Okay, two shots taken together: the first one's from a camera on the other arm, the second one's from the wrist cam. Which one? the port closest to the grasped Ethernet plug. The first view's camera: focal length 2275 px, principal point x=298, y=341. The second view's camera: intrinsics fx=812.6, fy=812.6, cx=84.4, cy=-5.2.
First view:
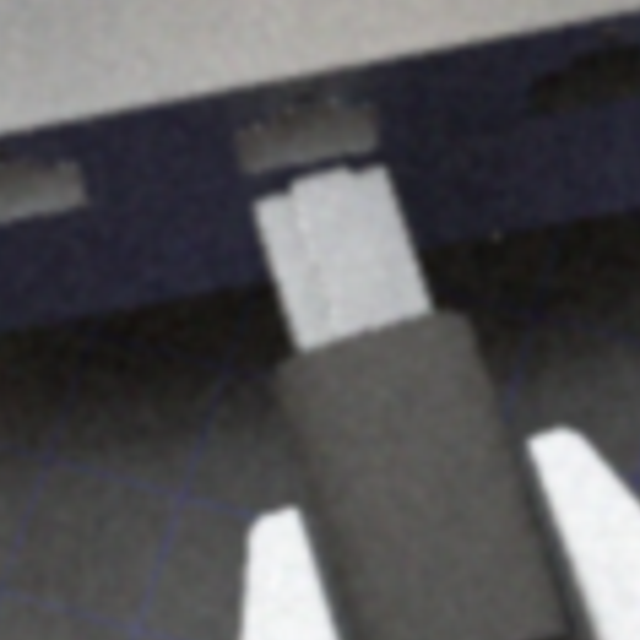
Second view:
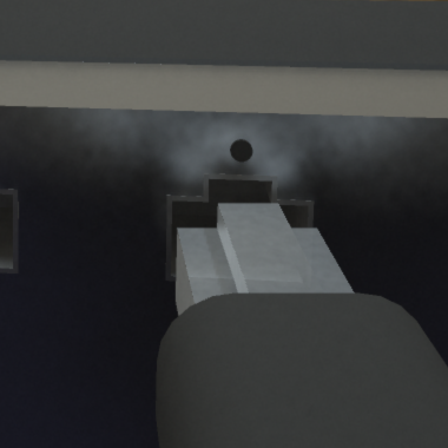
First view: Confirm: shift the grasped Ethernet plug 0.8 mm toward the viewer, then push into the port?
Not yet. That move goes the wrong way. Swing the grasped Ethernet plug's rear end 5.1° to the left and 5.5° toward the viewer, pivoting on its leading end. Move the grasped Ethernet plug 0.8 mm away from the viewer. Then push it straight in.
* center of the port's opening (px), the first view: x=308, y=140
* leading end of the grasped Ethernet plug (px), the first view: x=320, y=197
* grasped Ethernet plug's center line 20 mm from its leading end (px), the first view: x=386, y=404
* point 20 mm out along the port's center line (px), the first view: x=352, y=340
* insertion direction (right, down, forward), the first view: [-0.19, -0.90, 0.39]
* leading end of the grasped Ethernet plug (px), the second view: x=244, y=262
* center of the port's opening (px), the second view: x=238, y=241
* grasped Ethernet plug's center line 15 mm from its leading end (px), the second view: x=288, y=382
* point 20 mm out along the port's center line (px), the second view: x=266, y=364
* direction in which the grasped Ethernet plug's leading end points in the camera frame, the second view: [0.00, -0.21, 0.98]
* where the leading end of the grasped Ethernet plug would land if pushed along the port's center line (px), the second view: x=238, y=232
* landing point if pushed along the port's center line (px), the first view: x=306, y=136
